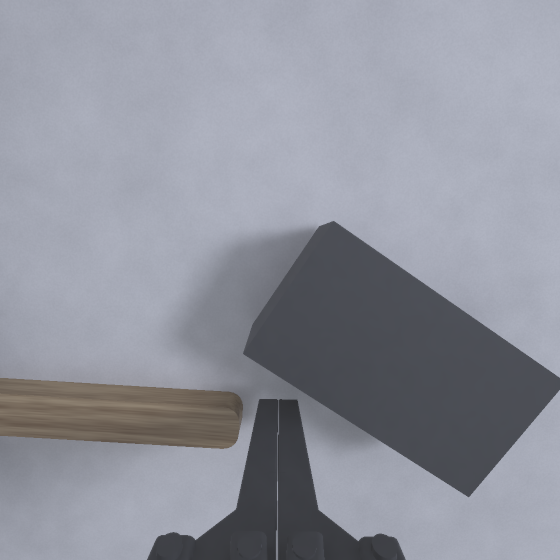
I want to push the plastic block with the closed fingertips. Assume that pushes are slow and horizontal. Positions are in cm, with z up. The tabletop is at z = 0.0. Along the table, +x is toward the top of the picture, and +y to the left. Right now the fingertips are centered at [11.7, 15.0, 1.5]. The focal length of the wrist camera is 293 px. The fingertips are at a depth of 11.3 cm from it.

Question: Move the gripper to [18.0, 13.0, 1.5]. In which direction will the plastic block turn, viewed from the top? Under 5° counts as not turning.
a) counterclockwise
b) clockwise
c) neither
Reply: b

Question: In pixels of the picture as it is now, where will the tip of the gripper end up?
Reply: [334, 254]

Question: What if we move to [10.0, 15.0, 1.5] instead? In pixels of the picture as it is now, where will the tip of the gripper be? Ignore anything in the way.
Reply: [278, 458]

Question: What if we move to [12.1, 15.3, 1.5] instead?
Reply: [270, 409]

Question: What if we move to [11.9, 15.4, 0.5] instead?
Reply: [268, 399]

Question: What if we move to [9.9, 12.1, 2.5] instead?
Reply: [359, 479]
